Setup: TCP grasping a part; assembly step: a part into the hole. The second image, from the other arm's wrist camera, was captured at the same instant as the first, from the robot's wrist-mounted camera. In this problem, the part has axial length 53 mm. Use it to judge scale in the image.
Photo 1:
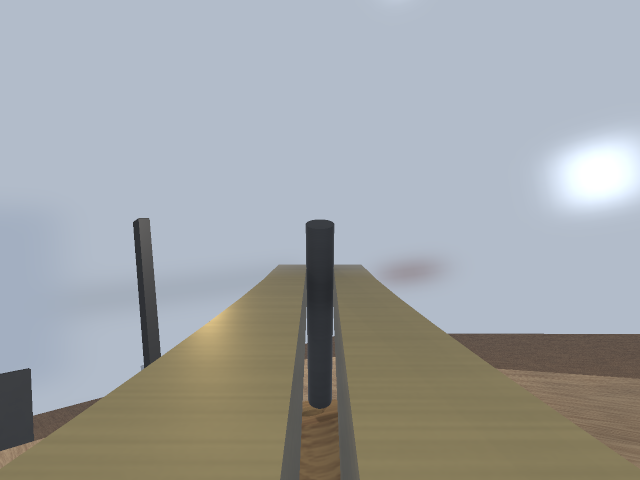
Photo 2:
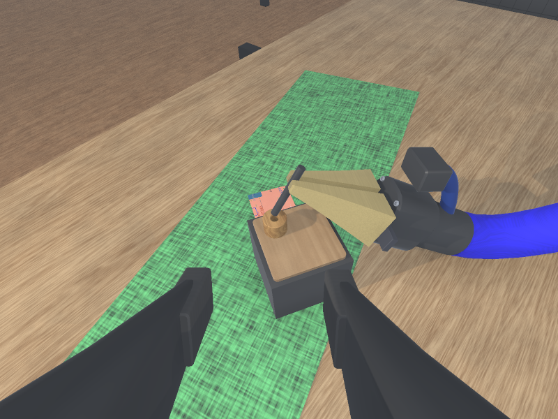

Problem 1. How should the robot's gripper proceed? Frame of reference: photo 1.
Swing the part's top 5° to the left and 29° away from the viewer, pivoting on its tip. Move the part 2.8 mm to the left. Then slide it straight in.
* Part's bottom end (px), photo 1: [320, 399]
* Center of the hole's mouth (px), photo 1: [311, 411]
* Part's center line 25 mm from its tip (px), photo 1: [320, 325]
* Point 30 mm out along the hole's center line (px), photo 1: [298, 305]
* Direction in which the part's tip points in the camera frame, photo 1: [0.00, 0.93, 0.37]
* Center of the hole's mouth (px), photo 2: [274, 217]
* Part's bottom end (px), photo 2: [274, 213]
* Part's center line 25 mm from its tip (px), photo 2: [286, 193]
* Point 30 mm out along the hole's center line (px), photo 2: [272, 195]
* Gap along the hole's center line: 2.8 mm
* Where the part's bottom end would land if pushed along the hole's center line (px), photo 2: [274, 215]
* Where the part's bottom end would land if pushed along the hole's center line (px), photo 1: [321, 409]
